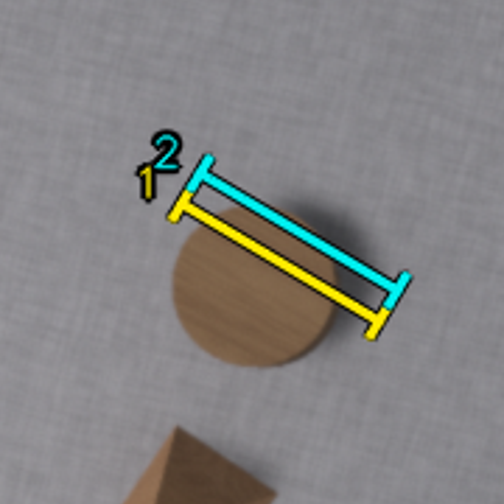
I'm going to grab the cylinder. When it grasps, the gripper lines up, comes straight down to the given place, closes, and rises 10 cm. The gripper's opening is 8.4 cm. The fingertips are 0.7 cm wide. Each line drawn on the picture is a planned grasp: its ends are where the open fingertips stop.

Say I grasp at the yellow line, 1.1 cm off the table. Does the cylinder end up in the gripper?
Yes
